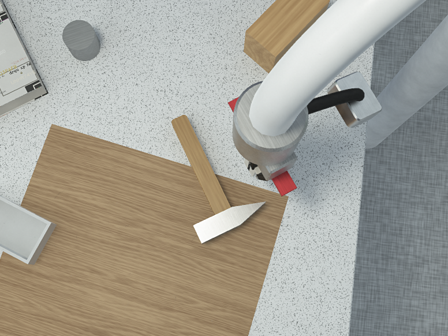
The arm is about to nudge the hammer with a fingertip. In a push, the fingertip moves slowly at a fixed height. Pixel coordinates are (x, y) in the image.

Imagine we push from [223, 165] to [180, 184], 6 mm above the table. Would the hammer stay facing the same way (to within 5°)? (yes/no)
no
